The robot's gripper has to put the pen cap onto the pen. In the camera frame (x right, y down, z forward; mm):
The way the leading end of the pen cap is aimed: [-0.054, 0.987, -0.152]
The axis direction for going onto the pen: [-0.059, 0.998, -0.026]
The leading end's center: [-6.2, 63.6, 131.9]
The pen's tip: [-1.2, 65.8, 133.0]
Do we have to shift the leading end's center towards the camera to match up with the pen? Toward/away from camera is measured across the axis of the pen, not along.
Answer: no

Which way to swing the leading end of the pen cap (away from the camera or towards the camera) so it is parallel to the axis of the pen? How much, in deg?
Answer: 7.2 degrees away

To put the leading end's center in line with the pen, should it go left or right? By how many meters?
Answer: 0.005 m right
